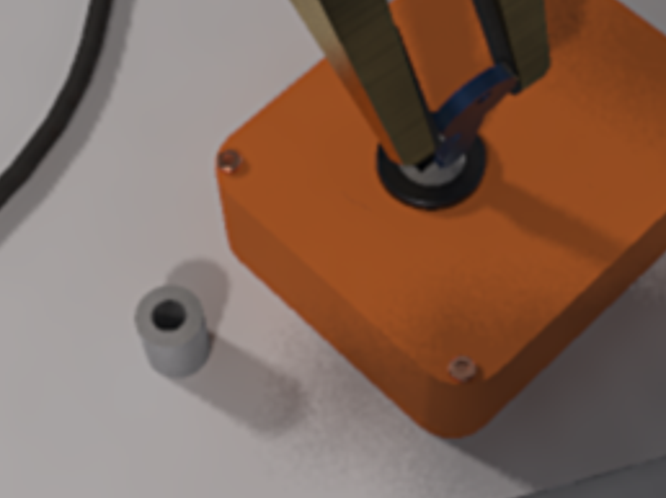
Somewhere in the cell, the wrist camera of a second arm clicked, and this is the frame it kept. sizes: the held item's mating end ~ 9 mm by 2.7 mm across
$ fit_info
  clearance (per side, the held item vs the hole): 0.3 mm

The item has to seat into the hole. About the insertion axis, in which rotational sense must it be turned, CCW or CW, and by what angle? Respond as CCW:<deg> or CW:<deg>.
CCW:8
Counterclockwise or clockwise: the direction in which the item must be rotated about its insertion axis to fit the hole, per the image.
counterclockwise
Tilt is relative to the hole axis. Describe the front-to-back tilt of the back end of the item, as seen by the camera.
Leaning toward the camera
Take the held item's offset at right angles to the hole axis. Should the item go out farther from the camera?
Yes
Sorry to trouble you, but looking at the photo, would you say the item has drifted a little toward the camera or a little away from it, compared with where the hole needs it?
toward
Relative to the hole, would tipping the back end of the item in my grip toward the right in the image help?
No
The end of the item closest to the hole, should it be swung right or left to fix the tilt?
It should be swung right.
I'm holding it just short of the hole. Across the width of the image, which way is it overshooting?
To the right.
